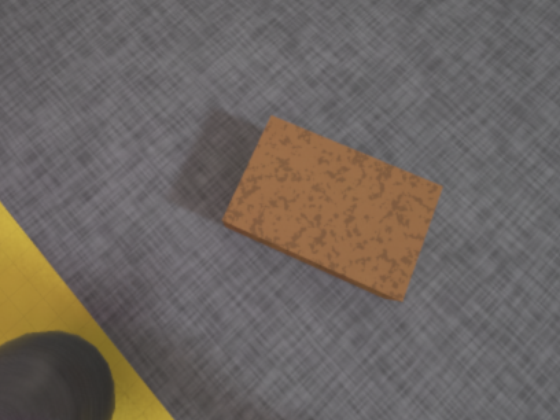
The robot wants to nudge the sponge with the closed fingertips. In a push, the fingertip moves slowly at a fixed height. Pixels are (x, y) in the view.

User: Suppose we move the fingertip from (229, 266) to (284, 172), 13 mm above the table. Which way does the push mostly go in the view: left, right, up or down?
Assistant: up

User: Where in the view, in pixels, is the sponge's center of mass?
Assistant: (328, 207)

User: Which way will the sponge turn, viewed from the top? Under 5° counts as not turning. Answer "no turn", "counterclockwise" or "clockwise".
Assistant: clockwise
